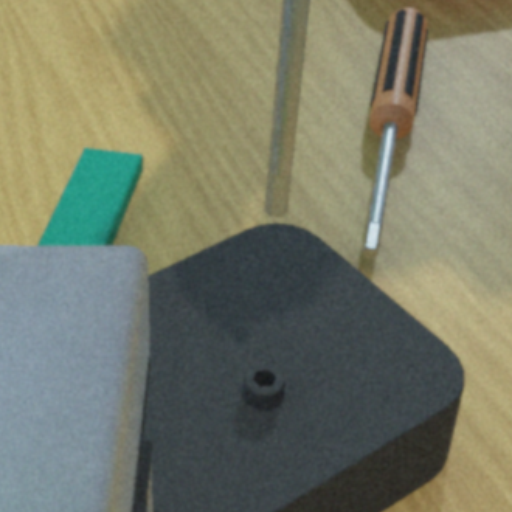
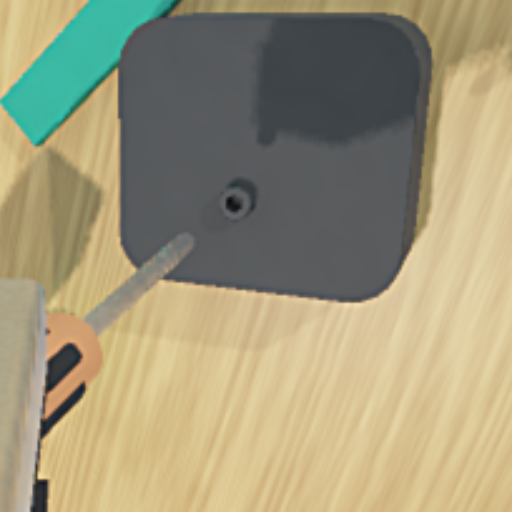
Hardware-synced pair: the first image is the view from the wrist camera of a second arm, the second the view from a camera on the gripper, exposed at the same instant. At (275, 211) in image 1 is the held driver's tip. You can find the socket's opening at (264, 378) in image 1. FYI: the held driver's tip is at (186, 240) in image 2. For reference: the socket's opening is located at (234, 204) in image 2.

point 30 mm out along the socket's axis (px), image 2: (194, 232)
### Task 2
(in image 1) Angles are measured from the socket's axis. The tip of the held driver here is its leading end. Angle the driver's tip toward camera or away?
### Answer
toward
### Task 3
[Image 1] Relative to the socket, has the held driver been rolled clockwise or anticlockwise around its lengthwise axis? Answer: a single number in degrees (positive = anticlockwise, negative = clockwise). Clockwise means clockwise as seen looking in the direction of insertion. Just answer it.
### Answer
-2
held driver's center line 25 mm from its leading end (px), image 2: (143, 280)
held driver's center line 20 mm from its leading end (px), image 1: (284, 120)
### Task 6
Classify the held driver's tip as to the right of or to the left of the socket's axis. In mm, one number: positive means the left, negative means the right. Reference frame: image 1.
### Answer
-0.8
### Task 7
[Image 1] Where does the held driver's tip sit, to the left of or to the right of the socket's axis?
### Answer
right
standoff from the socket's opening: 41.6 mm
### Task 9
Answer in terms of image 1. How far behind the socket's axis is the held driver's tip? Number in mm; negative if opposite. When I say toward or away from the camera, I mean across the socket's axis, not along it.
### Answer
+2.3
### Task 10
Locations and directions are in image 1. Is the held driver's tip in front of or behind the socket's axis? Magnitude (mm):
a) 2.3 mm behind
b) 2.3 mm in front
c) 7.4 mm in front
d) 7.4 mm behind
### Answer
a
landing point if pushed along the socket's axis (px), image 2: (242, 199)
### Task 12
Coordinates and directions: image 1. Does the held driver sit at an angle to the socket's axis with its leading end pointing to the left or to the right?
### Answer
left
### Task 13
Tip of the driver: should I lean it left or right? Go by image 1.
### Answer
Right.
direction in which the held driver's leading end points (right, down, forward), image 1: [-0.01, 0.71, 0.70]
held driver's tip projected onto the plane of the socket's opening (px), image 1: (268, 369)
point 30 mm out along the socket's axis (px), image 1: (269, 268)
